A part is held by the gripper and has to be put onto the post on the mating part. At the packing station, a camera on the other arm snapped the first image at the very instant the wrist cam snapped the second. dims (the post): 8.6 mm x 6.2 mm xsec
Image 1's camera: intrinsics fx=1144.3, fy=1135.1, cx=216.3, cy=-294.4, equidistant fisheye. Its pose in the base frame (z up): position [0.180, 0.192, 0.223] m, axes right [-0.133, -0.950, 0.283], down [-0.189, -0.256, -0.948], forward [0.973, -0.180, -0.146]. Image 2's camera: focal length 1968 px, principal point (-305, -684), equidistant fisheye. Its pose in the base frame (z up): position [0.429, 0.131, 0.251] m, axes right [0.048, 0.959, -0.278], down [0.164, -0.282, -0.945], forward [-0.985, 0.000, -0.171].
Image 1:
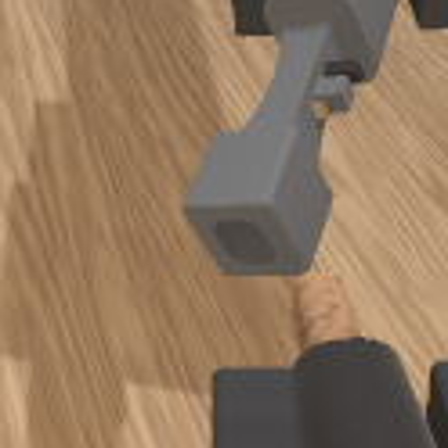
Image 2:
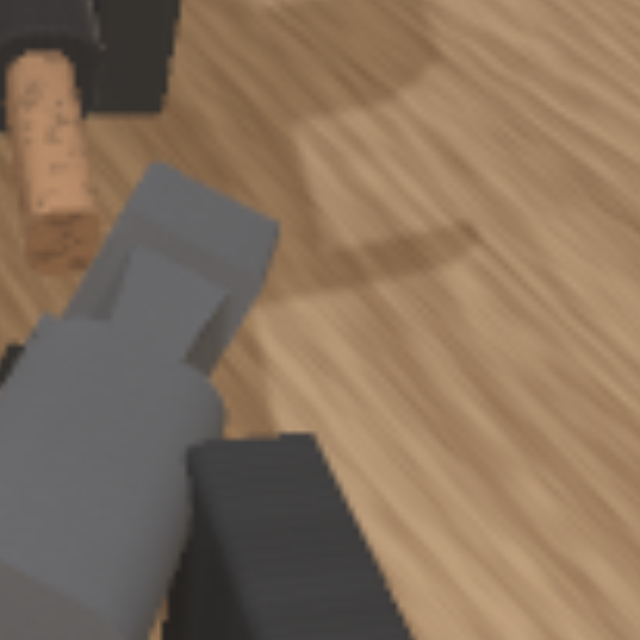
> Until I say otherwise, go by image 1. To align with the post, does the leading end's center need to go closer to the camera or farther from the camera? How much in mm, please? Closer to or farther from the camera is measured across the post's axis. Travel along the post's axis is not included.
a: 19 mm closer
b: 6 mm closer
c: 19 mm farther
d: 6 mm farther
d
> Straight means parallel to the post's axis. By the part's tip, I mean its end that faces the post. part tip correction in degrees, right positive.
25.9
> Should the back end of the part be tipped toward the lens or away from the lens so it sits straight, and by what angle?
Away from the lens, 22.6°
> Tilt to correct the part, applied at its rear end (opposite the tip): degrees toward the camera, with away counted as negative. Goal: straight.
-22.6°
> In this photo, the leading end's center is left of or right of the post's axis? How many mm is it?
7 mm left
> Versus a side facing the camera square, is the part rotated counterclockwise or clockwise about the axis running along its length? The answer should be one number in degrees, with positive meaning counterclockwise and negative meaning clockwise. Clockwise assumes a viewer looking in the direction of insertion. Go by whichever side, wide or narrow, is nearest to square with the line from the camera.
-34.9
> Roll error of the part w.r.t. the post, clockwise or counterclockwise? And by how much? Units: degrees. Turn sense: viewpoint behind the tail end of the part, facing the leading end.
20.4 degrees clockwise
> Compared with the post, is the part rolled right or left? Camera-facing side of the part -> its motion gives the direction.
left
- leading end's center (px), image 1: (244, 242)
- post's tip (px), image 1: (317, 299)
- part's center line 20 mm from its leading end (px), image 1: (286, 134)
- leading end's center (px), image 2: (177, 263)
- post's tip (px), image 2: (64, 242)
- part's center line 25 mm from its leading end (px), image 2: (123, 376)
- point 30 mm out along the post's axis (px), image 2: (106, 515)
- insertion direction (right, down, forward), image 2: [0.03, -0.35, 0.94]
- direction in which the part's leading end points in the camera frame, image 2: [0.38, 0.11, 0.92]
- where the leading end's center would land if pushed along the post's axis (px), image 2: (163, 201)
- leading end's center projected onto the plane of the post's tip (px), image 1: (249, 269)
